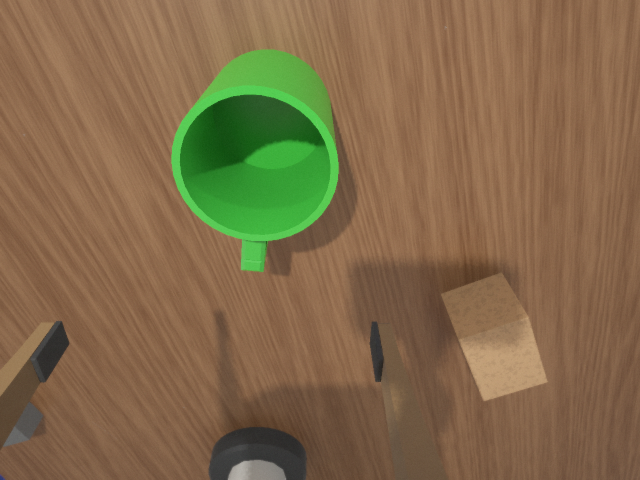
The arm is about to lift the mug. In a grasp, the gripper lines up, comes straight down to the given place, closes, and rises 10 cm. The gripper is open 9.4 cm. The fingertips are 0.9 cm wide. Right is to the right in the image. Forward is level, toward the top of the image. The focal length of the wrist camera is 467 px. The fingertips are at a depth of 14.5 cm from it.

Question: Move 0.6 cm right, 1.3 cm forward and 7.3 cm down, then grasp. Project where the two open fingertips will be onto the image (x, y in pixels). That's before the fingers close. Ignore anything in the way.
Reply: (147, 191) and (367, 193)

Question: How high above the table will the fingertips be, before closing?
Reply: 9.1 cm

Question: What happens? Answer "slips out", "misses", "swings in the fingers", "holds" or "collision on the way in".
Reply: misses

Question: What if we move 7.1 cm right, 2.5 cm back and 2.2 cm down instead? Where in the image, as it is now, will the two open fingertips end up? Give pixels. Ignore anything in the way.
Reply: (298, 340) and (544, 340)

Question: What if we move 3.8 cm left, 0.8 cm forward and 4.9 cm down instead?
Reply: (17, 229) and (260, 231)

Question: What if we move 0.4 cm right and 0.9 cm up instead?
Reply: (66, 352) and (387, 352)
